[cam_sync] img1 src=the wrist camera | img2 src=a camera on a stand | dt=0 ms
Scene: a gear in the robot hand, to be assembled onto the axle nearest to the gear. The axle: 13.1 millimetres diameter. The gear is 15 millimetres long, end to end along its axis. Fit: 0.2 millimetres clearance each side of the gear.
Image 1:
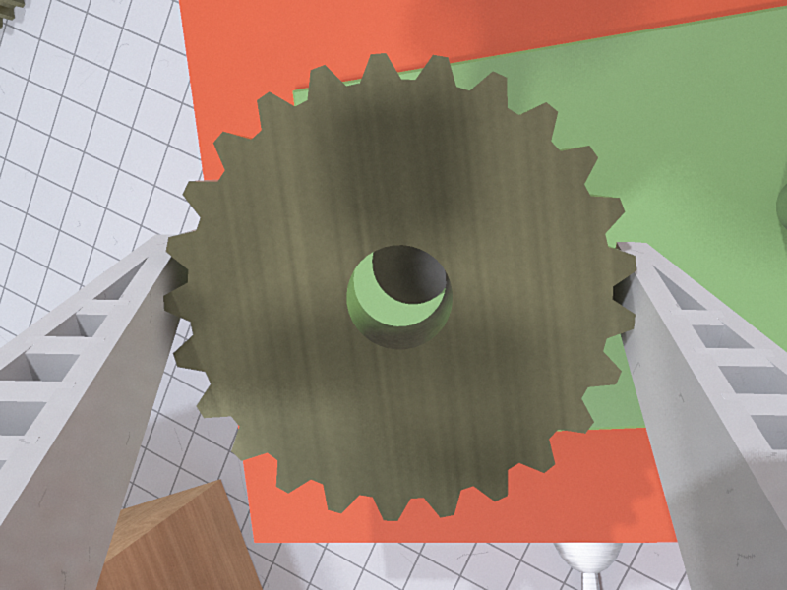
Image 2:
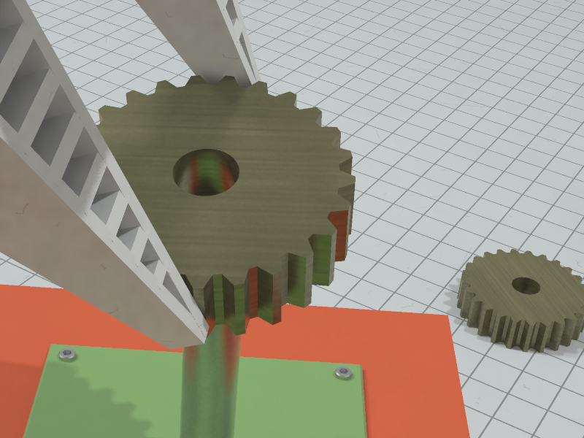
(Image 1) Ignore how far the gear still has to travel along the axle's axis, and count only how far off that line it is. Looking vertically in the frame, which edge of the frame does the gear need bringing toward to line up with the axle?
The top edge
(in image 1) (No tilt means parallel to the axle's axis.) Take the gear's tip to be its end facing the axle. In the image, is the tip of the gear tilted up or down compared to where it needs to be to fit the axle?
up
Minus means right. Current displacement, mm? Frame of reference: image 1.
-1 mm
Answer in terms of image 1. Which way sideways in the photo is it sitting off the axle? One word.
right
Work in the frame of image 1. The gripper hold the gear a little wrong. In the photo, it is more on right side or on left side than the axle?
Right side
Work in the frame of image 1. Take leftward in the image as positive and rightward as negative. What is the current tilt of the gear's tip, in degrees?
15°
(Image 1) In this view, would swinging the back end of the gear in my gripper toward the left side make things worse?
No
